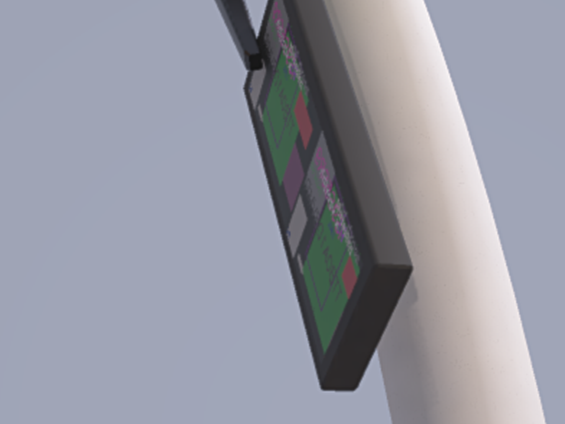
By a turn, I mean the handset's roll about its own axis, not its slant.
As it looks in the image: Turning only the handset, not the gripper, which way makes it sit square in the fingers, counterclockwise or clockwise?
counterclockwise
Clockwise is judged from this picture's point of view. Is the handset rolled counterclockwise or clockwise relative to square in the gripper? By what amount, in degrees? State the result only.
clockwise, 19°
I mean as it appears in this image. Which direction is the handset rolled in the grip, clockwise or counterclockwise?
clockwise
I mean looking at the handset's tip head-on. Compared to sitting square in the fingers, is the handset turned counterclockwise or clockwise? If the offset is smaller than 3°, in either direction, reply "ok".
clockwise
